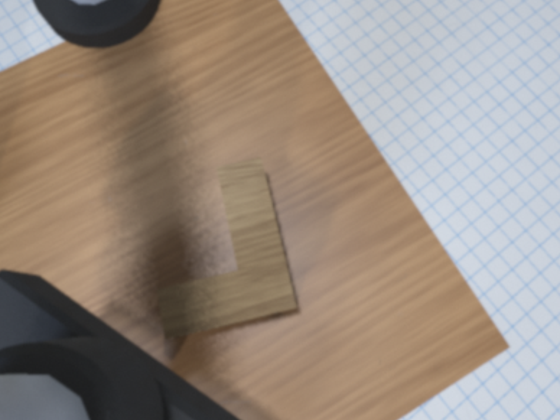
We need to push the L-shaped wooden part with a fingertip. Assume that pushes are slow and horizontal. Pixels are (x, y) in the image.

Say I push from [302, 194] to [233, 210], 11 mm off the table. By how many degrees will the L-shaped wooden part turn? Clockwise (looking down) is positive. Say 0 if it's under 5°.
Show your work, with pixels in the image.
In the image, it goes mostly left.
The center of mass is at [239, 260].
The push's line passes above the center of mass.
Pushing left, above the center of mass, turns it counterclockwise.
Answer: -30
